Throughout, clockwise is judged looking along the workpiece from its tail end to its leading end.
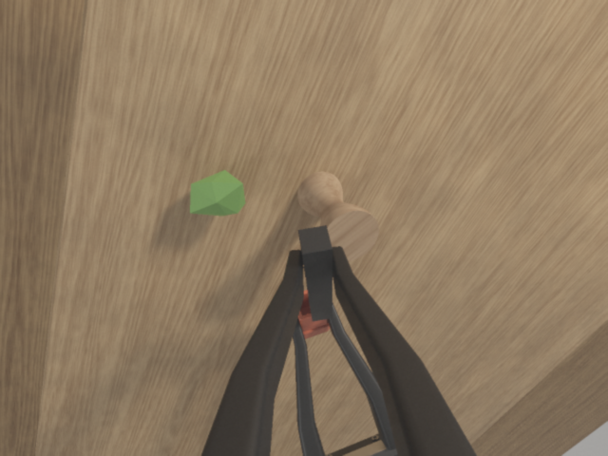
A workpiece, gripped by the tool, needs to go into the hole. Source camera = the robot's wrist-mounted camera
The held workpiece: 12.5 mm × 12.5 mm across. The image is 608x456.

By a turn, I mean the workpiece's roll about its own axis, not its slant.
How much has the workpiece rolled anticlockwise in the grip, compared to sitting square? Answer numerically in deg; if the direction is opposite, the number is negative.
6
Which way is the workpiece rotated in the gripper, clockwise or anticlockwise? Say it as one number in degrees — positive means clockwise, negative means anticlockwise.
-6
